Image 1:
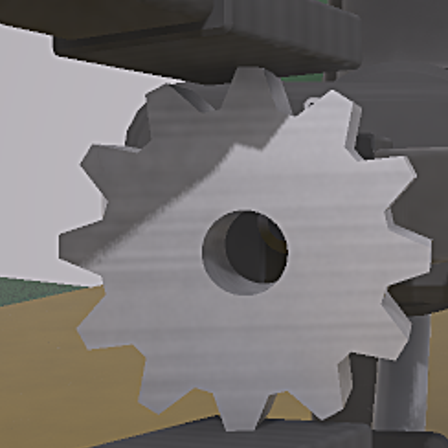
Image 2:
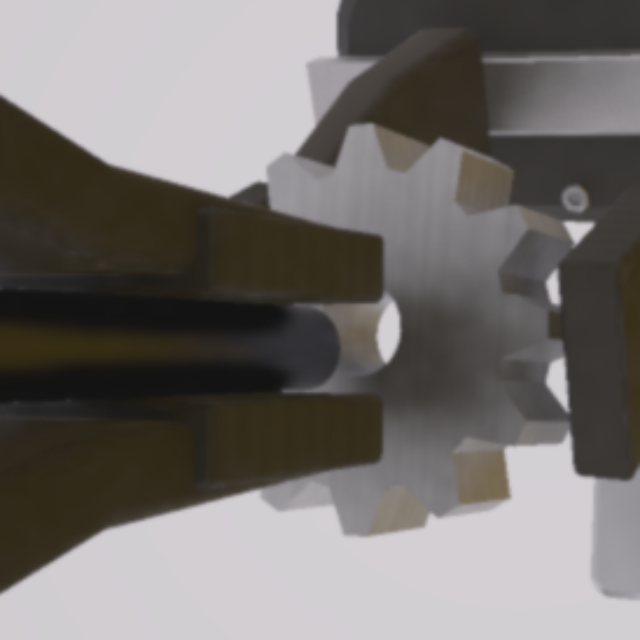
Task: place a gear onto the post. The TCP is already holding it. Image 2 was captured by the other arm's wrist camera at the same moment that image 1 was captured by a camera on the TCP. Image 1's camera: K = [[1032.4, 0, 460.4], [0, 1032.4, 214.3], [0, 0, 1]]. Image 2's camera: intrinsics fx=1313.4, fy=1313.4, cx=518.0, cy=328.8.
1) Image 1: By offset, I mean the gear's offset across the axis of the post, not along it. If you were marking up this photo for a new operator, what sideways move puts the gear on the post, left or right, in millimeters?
Right, 1.8 mm
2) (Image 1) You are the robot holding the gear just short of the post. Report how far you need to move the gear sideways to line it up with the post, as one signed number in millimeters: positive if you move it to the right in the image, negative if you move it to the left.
+1.8 mm
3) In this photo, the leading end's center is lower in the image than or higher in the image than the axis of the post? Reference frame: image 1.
lower
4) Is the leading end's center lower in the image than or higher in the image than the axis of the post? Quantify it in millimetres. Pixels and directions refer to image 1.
lower, 2.2 mm
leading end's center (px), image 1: (264, 244)
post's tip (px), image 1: (287, 222)
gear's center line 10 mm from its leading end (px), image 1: (246, 252)
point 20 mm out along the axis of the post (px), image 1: (244, 234)
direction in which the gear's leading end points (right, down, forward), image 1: [-0.01, -0.05, 1.00]
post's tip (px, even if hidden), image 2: (314, 348)
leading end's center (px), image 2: (358, 328)
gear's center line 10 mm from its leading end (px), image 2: (412, 334)
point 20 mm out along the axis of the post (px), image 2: (423, 349)
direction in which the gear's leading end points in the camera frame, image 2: [-0.41, -0.06, -0.91]
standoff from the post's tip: 3.6 mm
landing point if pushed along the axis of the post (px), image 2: (336, 327)
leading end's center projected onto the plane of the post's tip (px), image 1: (271, 242)
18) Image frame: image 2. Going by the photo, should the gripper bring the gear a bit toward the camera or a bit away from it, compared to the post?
A bit away from the camera, 2.2 mm.
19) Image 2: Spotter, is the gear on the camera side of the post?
Yes
